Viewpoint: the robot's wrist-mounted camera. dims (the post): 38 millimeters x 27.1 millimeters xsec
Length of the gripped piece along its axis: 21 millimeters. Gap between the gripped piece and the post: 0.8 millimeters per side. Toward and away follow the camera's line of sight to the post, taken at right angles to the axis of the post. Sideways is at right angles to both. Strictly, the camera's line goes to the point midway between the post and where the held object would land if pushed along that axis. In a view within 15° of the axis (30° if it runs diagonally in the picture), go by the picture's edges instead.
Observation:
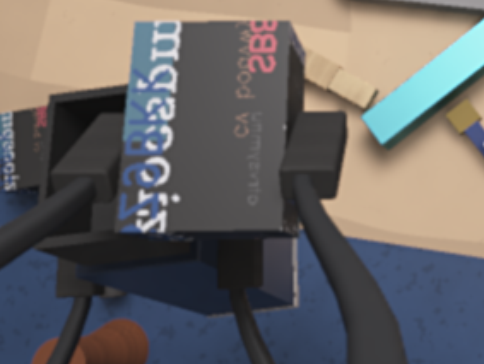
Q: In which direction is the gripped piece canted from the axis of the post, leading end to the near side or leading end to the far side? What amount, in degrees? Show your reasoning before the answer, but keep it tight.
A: Leading end at [232, 143]
20 mm back along its center line: [207, 123]
If it were straight, that would be at [198, 111]
The difference has a component of 13.6 px to the near side
At about 4.43 px/mm, that's 13.6 / 4.43 = 3.1 mm
Its tail end leans asin(3.1 / 20) = 9° that way, so its leading end points to the far side
So: 9° to the far side

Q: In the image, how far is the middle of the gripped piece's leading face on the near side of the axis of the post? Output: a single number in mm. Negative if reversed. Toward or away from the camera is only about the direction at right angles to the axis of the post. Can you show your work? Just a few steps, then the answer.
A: Leading end at [232, 143], post at [97, 161]
Gap along the axis ≈ 4.3 mm
Pushed straight on, it lands at [238, 149]
Its miss has a component of 101.1 px to the near side
Scale that way ≈ 3.82 px/mm
Offset = 101.1 / 3.82 = 26.5 mm
So: +26.5

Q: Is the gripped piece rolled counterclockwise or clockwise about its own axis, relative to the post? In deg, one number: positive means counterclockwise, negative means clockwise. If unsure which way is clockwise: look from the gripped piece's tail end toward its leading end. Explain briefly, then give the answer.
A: Across its leading end, its midline runs from [226, 239] to [237, 53]
Matched to the post, that would run from [236, 238] to [228, 54]
So it's rolled about 6° clockwise
So: -6

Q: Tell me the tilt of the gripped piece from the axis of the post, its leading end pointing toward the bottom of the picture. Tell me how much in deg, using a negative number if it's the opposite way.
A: -2
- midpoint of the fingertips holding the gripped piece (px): [225, 126]
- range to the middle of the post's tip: 19.5 cm
